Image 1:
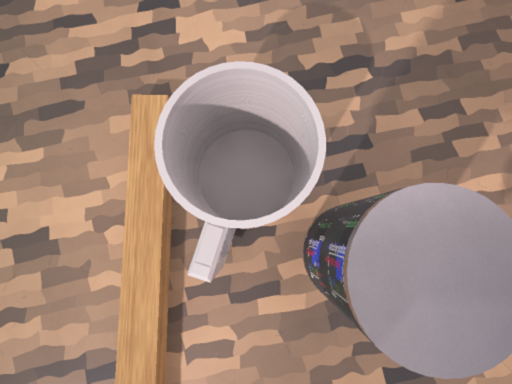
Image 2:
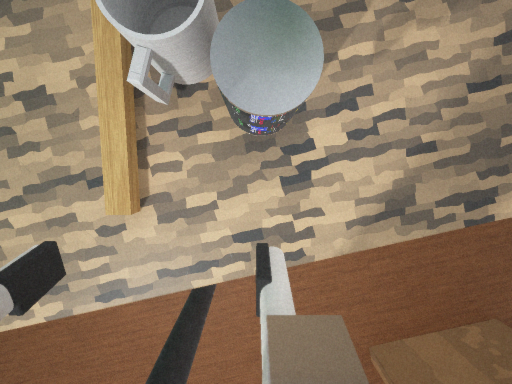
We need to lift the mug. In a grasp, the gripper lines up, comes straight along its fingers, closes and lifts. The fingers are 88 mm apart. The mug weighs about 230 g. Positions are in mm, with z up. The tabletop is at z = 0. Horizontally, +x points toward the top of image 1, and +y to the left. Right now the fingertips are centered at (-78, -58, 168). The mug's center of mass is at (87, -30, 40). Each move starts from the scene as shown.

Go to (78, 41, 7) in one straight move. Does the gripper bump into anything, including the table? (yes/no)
yes

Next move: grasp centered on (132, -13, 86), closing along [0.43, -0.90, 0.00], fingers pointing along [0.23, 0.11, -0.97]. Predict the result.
It slips out as the fingers close.

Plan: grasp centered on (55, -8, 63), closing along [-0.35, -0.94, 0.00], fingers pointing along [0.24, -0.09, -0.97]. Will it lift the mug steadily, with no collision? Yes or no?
Yes
